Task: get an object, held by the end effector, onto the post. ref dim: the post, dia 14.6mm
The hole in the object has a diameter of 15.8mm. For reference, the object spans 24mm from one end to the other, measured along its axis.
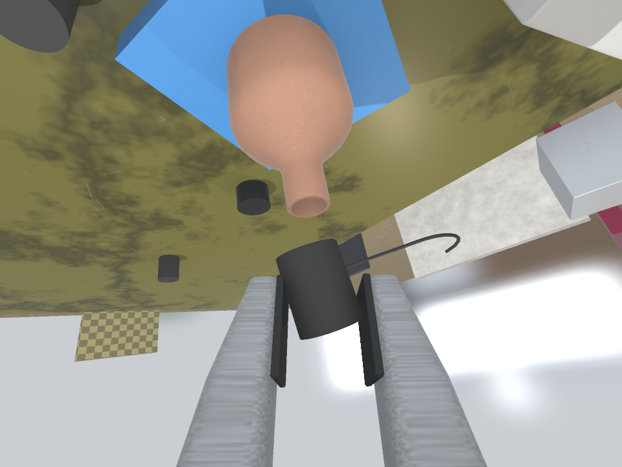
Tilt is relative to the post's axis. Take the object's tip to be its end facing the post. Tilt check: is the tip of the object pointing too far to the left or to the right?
left
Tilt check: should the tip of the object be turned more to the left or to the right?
right
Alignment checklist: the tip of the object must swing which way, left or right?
right
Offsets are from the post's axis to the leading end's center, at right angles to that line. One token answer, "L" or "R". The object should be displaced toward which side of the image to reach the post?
R
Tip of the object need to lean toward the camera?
No
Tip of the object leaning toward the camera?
Yes
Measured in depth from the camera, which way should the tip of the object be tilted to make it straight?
Away from the camera
